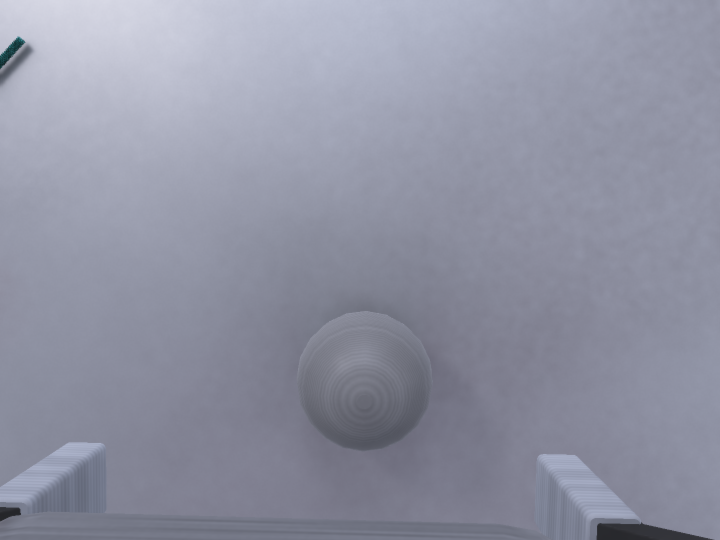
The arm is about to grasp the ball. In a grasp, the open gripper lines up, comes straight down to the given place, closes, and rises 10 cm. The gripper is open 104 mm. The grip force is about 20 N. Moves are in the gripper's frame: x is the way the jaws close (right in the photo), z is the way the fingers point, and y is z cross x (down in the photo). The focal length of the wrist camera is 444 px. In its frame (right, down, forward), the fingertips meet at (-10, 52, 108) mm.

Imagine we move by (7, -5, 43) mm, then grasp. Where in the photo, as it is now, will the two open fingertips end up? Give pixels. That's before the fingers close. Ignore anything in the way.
(201, 399) and (508, 406)

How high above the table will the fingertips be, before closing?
27 mm

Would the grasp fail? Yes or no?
No
